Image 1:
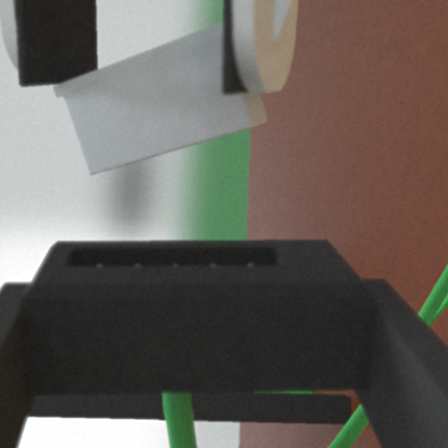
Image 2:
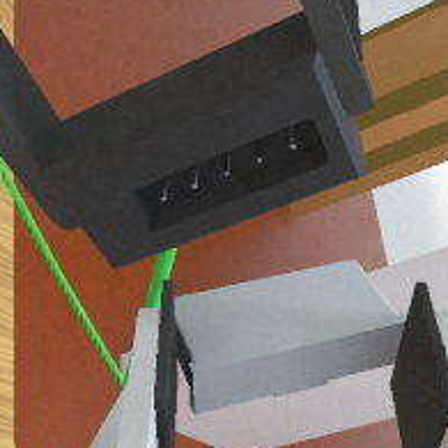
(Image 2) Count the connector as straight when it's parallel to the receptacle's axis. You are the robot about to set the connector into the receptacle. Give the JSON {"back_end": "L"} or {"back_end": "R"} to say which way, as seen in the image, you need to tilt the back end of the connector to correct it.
{"back_end": "L"}
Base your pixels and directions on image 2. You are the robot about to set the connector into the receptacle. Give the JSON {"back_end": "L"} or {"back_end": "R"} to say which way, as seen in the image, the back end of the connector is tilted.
{"back_end": "R"}
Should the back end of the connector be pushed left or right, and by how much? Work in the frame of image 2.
Left, 19°
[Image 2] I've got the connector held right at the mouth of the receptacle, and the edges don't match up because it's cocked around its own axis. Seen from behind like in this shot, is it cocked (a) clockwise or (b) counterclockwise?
a
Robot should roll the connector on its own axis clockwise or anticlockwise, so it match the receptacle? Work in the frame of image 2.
anticlockwise
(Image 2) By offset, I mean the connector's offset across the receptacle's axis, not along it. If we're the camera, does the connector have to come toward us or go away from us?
toward us
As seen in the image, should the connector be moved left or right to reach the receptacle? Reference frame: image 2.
Left
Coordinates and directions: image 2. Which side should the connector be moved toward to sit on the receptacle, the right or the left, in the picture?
left
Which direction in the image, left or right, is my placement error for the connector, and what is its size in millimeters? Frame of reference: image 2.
Right, 5 mm
